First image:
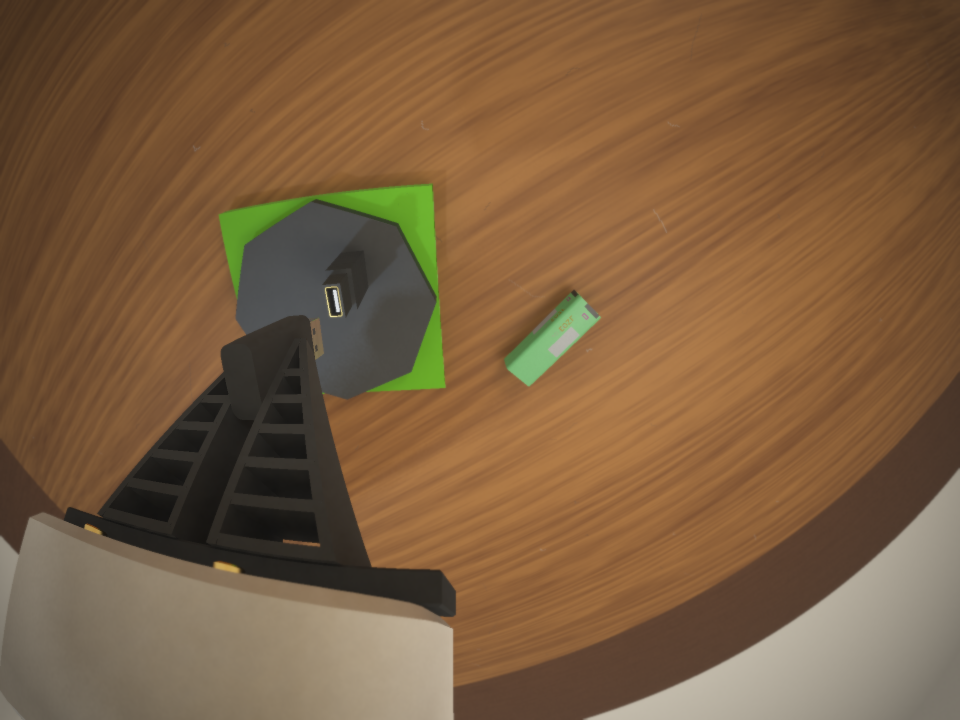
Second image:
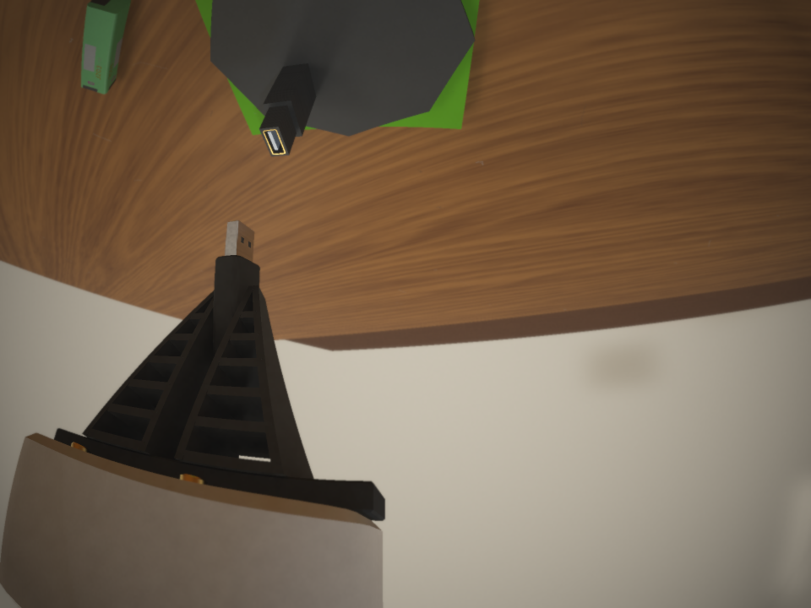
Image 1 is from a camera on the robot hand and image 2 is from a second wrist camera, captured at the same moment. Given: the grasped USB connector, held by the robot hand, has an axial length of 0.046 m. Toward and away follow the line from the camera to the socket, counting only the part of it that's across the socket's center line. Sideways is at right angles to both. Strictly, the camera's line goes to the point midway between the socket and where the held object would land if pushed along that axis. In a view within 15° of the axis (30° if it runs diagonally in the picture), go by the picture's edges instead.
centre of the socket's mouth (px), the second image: (274, 142)
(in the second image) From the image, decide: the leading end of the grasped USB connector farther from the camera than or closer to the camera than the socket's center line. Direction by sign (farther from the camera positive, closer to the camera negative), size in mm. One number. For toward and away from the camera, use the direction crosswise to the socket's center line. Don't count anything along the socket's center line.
+4.3
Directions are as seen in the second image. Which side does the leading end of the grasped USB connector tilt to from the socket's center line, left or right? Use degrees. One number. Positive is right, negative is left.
-11
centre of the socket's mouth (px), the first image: (333, 301)
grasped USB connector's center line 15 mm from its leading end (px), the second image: (238, 271)
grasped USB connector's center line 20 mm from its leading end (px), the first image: (288, 352)
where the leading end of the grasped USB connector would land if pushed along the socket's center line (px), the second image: (268, 148)
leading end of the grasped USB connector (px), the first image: (315, 336)
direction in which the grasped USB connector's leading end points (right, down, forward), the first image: [0.01, -0.28, 0.96]
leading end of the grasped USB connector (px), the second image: (241, 226)
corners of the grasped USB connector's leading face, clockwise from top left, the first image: (307, 318), (319, 317), (324, 353), (312, 354)
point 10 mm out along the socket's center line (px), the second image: (267, 161)
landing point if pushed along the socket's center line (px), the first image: (341, 294)
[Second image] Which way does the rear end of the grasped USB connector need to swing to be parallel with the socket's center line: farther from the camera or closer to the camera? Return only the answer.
closer
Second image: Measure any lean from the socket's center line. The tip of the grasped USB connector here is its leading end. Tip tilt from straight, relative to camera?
10° toward the camera.
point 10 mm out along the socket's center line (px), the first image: (327, 311)
